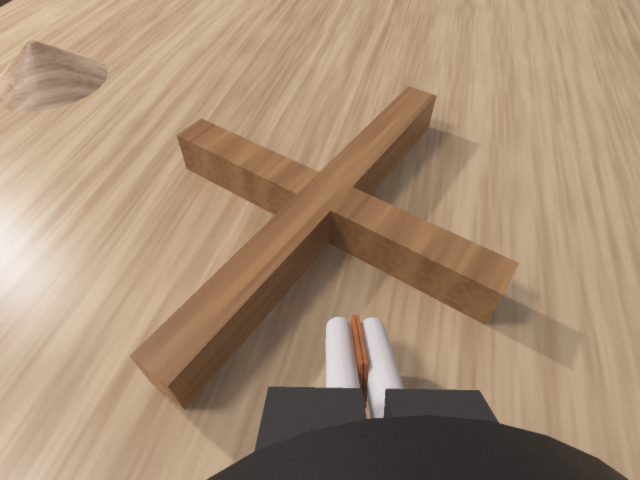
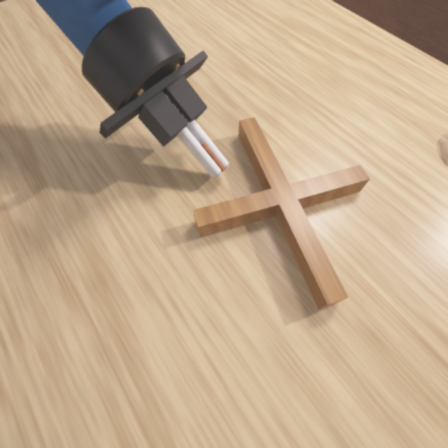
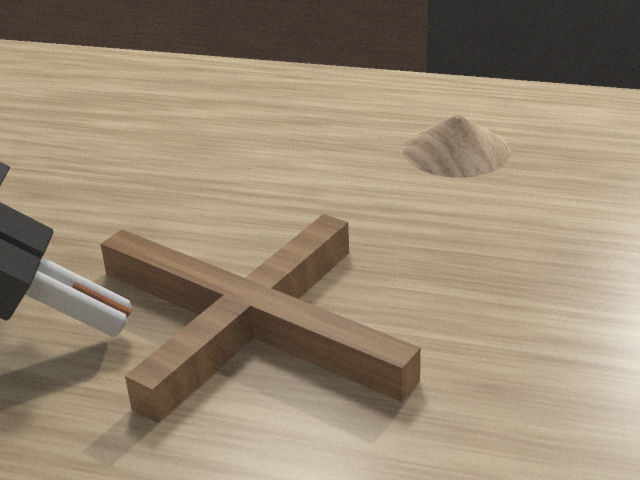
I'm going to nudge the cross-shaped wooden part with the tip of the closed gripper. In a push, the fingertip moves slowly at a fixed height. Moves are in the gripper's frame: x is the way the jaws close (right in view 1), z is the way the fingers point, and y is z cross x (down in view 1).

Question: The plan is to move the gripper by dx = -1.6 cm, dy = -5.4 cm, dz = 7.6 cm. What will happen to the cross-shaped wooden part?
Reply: It slides along with almost no turn.

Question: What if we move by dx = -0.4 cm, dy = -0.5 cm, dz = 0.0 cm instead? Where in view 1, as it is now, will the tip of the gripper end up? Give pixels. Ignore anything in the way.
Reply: [341, 317]

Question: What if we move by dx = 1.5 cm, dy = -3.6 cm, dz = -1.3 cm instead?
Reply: [427, 221]

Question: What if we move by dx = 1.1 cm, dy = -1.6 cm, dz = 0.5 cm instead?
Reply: [392, 276]
